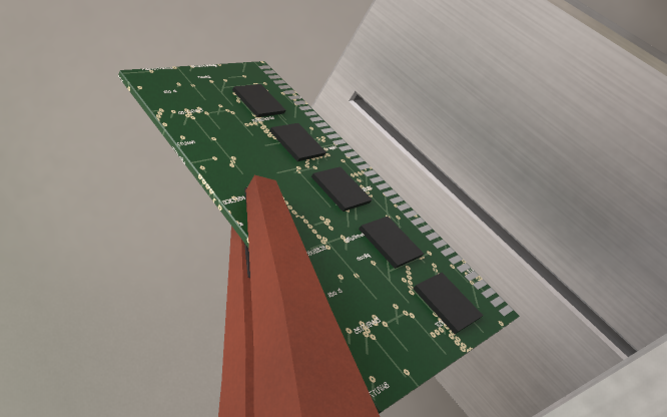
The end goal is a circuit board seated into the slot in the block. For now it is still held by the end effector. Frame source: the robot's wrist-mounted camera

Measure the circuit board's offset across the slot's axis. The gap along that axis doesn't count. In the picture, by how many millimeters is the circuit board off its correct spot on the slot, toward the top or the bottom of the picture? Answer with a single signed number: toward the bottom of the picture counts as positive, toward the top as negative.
-15.4 mm

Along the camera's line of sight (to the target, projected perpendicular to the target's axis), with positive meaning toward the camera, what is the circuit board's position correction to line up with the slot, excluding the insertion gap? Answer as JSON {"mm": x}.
{"mm": 10.2}

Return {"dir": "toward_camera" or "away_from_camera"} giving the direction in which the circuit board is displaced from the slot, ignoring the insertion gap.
{"dir": "away_from_camera"}
